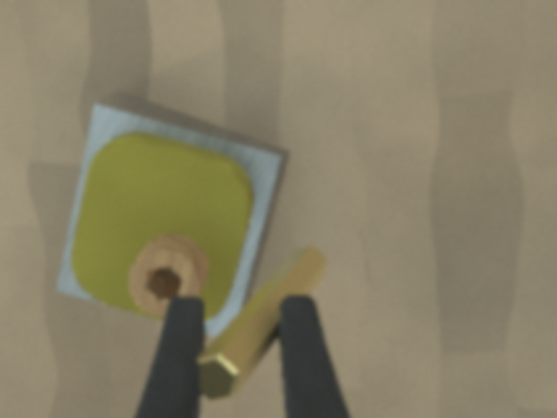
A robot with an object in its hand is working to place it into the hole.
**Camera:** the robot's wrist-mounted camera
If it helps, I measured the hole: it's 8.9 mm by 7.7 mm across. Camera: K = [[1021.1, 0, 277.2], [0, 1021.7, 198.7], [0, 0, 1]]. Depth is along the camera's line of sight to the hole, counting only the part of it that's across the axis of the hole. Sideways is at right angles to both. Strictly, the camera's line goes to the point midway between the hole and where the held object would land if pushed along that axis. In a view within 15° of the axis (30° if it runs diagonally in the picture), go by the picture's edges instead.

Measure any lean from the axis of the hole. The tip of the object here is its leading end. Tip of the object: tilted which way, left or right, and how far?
9.4° to the right

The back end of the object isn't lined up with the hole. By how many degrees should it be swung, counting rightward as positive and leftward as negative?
+9.4°

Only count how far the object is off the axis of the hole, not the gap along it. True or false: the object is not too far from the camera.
True

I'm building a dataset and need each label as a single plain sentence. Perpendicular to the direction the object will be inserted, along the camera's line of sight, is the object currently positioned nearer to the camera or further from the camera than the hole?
It is positioned nearer to the camera.
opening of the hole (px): [163, 284]
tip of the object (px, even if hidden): [309, 262]
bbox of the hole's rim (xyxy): [146, 267, 182, 301]
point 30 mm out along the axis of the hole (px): [131, 339]
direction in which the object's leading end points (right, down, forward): [0.26, -0.22, 0.94]
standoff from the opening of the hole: 3 mm
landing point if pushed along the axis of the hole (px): [311, 257]
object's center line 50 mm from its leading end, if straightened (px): [286, 363]
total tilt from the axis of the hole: 9.4 deg
